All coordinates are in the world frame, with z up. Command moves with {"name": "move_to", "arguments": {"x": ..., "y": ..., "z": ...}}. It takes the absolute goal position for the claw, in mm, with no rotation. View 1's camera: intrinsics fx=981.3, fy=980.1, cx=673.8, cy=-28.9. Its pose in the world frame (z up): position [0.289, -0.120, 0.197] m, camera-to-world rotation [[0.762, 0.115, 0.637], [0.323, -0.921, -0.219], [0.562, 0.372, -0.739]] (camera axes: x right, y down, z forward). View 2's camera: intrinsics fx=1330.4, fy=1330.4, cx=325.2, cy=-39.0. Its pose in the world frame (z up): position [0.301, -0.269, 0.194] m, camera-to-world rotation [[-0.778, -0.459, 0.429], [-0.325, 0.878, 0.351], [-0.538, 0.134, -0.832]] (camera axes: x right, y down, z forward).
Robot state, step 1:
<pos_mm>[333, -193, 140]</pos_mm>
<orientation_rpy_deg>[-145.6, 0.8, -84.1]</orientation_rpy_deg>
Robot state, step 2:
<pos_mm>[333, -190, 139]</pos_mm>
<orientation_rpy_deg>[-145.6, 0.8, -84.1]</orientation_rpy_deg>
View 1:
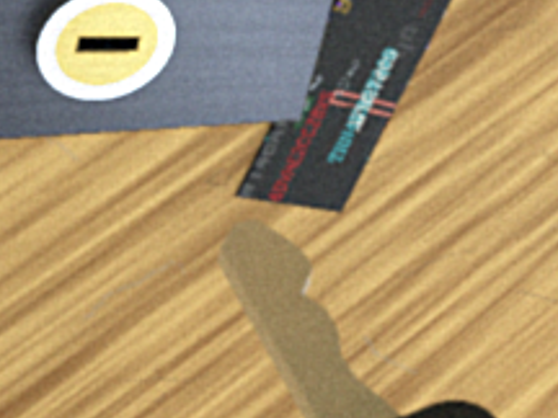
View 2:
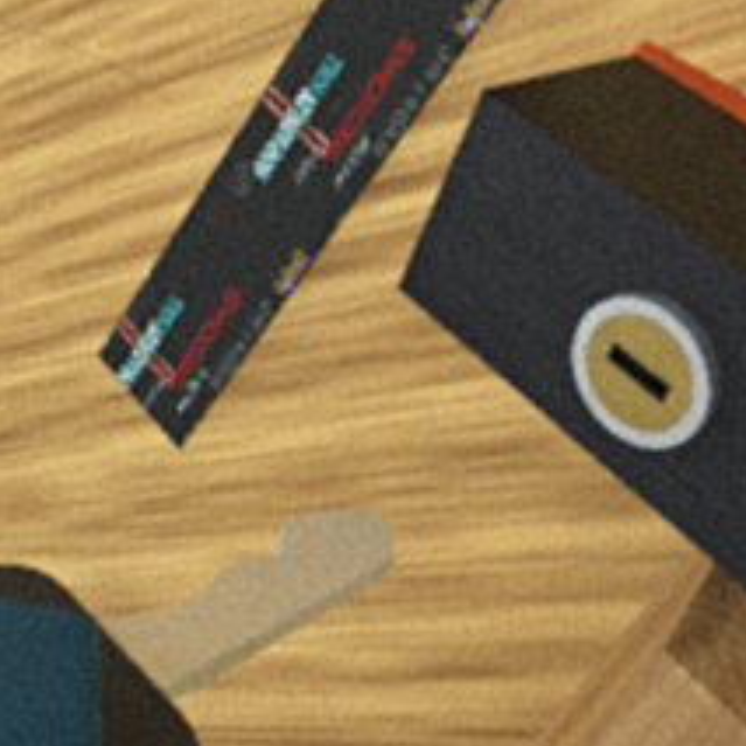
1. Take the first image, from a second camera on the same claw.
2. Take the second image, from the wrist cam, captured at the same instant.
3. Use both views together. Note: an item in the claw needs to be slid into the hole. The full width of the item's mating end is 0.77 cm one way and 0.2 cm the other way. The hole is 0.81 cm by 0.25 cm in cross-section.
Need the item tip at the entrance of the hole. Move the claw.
{"name": "move_to", "arguments": {"x": 325, "y": -190, "z": 93}}
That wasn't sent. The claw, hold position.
{"name": "move_to", "arguments": {"x": 333, "y": -190, "z": 139}}
